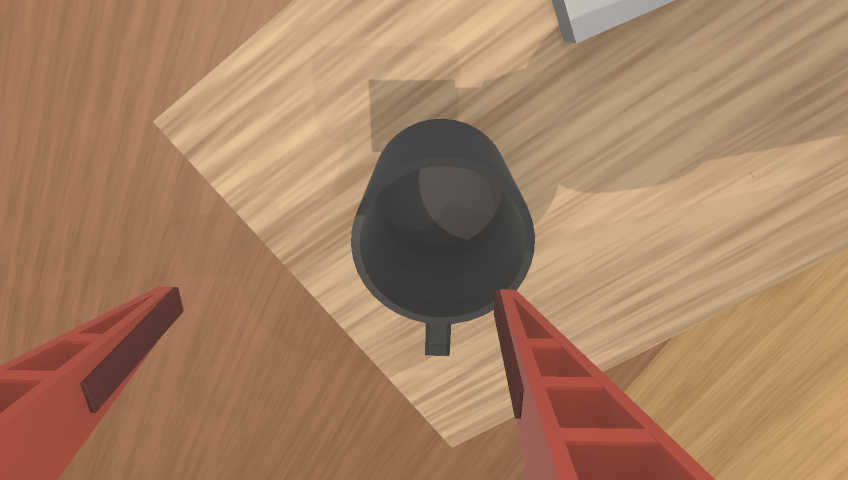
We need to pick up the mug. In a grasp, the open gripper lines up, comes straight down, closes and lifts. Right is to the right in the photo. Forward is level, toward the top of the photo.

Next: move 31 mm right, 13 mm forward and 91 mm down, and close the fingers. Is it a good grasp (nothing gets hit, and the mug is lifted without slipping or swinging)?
No.
